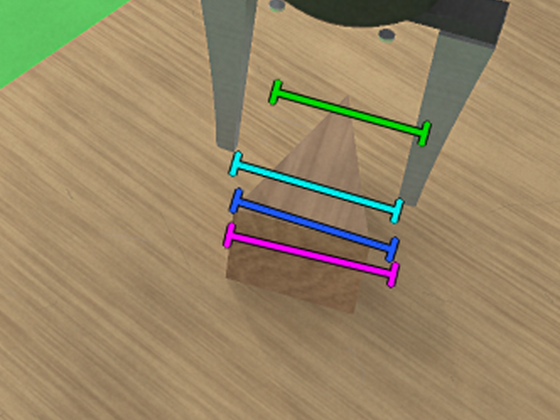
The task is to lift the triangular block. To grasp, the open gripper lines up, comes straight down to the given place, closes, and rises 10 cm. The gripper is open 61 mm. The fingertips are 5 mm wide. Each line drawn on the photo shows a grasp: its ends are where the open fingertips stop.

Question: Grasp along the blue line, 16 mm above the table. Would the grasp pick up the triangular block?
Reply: Yes
